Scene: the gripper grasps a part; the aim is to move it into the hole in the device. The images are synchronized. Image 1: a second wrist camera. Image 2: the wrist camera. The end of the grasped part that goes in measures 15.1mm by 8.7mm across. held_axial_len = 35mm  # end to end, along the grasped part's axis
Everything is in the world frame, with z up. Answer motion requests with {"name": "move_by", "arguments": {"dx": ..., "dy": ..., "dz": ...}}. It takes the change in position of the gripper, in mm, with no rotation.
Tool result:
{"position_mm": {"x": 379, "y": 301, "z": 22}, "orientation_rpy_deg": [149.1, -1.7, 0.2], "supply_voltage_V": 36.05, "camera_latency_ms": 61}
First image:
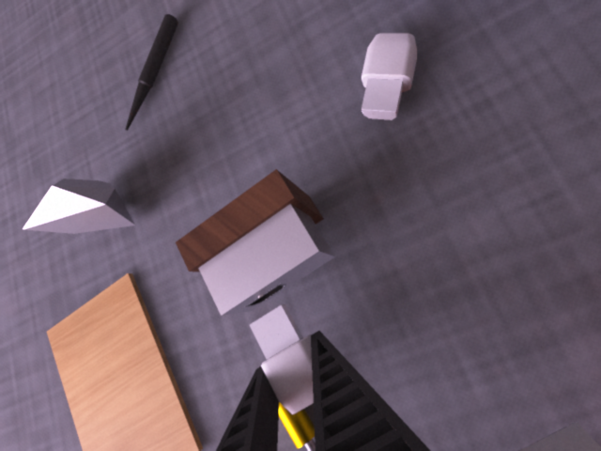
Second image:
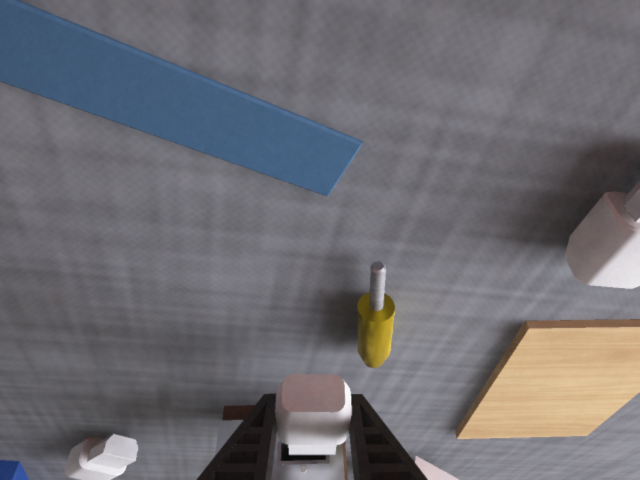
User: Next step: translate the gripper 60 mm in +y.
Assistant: {"name": "move_by", "arguments": {"dx": 0, "dy": 60, "dz": 0}}
